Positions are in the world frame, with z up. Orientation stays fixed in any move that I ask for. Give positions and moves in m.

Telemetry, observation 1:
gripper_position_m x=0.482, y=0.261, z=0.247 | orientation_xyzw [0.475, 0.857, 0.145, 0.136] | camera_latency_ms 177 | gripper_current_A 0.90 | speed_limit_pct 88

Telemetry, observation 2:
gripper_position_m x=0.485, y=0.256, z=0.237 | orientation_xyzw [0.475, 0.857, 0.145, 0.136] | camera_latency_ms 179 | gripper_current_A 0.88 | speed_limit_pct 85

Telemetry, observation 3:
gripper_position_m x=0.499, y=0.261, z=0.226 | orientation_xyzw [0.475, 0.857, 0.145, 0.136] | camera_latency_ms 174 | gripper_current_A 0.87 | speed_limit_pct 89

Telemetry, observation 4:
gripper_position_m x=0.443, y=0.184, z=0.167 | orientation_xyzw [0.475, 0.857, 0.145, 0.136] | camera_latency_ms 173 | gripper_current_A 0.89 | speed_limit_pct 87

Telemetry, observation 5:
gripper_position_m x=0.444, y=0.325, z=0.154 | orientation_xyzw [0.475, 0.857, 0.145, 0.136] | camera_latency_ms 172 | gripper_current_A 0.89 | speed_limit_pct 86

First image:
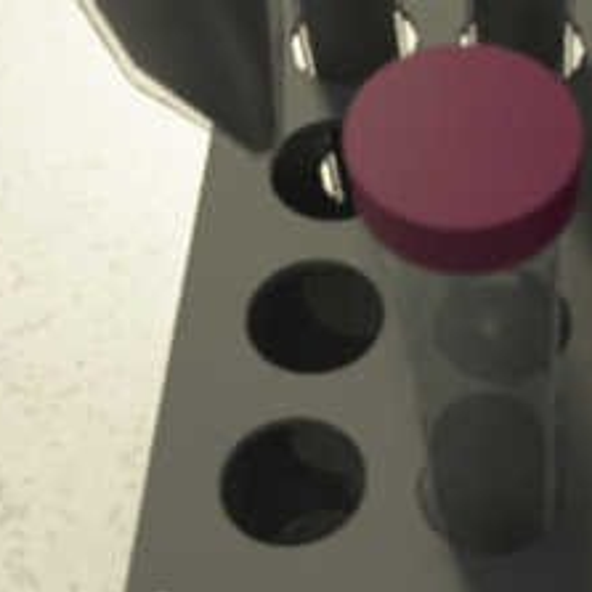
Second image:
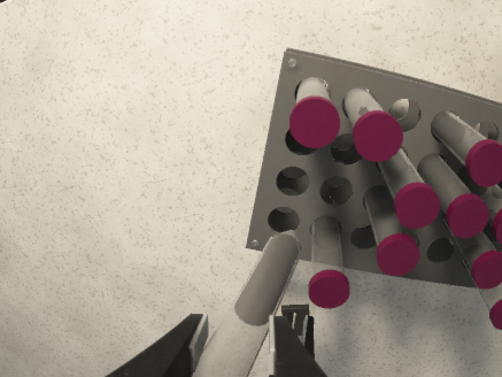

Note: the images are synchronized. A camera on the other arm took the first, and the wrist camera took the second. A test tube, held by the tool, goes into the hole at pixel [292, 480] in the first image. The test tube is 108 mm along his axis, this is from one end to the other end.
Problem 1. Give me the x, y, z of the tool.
x=0.444, y=0.325, z=0.154
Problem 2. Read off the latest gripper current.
0.89 A
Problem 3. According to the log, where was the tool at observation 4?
x=0.443, y=0.184, z=0.167
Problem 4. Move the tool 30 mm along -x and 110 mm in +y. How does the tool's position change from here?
x=-0.030, y=0.110, z=0.000
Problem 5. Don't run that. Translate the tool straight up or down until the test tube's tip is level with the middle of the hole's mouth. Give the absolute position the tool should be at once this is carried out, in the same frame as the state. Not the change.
x=0.444, y=0.325, z=0.114
